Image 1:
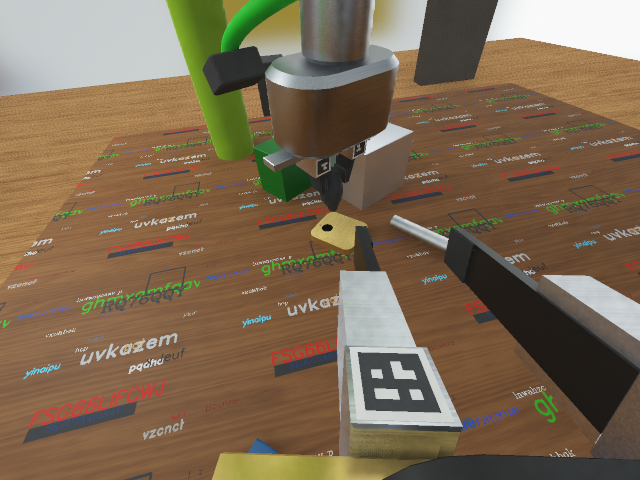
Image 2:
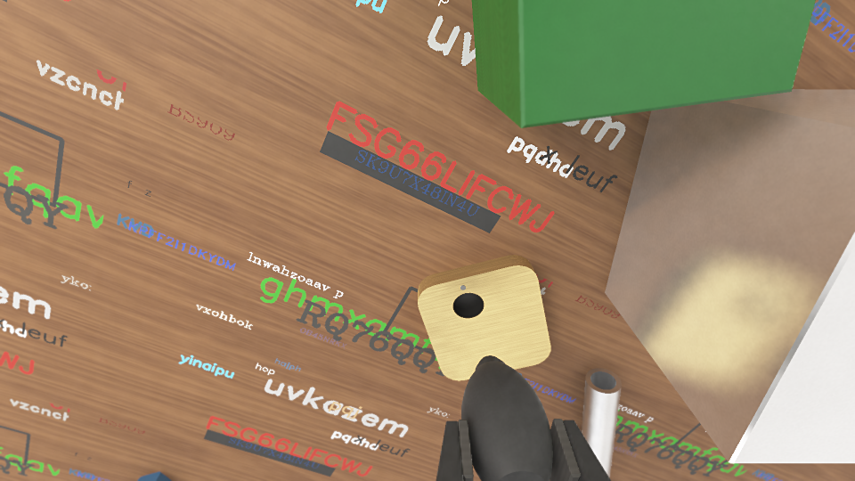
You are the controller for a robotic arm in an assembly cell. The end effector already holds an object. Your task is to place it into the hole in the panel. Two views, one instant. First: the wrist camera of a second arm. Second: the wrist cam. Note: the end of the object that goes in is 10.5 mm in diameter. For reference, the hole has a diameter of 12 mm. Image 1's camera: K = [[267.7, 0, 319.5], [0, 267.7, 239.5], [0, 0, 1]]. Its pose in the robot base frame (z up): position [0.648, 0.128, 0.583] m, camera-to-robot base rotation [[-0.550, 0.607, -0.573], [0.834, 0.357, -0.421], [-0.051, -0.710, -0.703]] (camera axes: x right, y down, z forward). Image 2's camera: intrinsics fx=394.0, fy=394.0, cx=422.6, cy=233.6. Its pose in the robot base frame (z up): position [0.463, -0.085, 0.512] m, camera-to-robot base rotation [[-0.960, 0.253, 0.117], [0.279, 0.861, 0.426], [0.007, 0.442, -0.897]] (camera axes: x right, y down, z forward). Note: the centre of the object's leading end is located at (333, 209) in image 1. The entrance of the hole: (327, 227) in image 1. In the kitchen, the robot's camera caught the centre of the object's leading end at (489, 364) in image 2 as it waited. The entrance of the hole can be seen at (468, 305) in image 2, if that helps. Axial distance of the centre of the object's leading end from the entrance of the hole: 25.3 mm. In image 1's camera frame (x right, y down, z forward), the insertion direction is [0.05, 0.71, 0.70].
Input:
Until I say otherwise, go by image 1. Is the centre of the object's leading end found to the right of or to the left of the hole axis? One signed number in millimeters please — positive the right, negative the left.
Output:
+6.6
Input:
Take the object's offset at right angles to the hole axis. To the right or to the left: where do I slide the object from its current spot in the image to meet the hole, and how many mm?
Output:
To the left, 6.6 mm
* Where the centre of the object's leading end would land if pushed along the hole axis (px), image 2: (479, 316)
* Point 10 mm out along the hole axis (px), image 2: (471, 322)
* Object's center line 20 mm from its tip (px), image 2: (500, 410)
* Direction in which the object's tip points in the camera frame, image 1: [0.12, 0.76, 0.64]
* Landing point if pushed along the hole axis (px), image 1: (333, 228)
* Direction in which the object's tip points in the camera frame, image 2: [0.00, -0.35, 0.94]
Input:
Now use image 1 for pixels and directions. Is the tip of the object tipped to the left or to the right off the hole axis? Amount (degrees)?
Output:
4° right
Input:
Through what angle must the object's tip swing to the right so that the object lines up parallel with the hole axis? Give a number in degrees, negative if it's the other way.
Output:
-4
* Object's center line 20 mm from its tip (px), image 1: (331, 192)
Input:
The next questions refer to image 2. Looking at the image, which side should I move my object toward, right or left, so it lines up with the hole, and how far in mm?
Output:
Left, 3.3 mm
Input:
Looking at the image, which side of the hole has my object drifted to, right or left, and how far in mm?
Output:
Right, 3.3 mm
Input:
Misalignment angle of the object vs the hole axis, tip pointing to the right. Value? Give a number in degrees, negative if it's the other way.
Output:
-1
